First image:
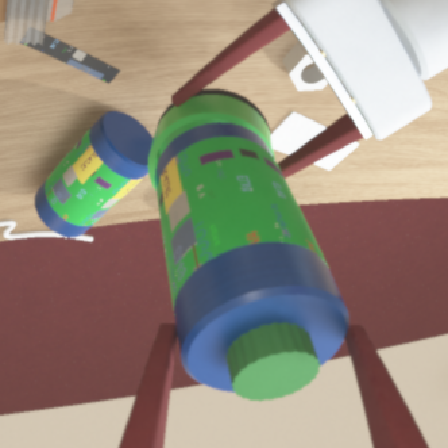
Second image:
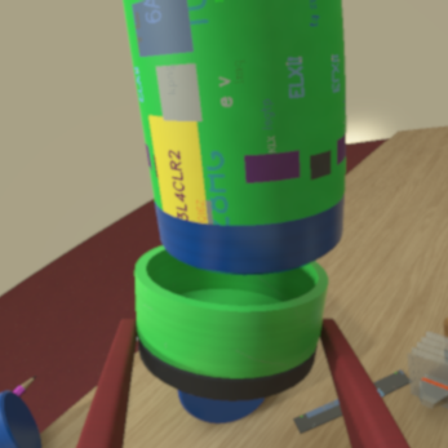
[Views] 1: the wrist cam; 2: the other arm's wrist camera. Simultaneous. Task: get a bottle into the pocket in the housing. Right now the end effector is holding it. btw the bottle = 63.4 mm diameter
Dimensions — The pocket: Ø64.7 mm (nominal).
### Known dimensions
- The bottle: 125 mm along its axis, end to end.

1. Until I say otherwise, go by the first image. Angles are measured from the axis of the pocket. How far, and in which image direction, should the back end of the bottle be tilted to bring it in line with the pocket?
11° to the left
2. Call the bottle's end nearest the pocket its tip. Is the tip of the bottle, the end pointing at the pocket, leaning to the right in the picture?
No
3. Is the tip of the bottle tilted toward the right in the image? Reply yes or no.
no
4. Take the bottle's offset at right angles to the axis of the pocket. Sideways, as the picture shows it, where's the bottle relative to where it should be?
Too far right
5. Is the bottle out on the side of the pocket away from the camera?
No
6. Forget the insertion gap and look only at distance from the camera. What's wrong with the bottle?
Too close to the camera.
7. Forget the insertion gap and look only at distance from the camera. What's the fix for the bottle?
Move it away from the camera.
